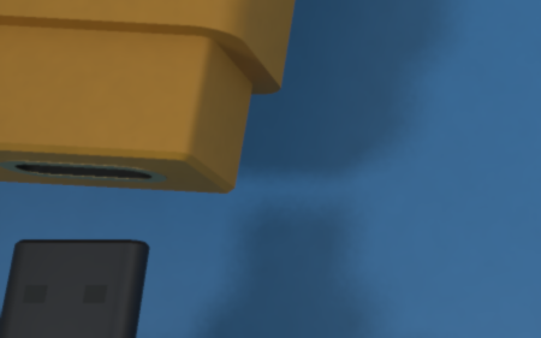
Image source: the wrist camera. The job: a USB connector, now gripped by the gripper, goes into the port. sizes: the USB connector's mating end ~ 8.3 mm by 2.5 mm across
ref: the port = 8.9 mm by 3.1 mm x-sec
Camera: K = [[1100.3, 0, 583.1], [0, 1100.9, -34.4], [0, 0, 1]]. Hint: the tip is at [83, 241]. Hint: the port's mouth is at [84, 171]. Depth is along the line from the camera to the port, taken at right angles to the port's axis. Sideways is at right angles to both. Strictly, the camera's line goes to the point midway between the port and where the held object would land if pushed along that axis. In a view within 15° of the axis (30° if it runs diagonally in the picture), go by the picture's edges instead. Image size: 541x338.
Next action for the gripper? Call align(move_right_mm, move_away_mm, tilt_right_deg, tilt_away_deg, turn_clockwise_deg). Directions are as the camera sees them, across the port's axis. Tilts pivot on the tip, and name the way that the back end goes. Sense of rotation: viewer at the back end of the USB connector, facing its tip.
align(-0.9, 2.8, -3, 1, 1)
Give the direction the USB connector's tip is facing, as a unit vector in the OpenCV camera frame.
[0.00, -0.92, 0.39]
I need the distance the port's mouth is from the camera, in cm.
8.2 cm
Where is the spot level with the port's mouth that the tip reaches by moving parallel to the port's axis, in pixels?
[100, 165]
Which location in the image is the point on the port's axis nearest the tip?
[67, 245]
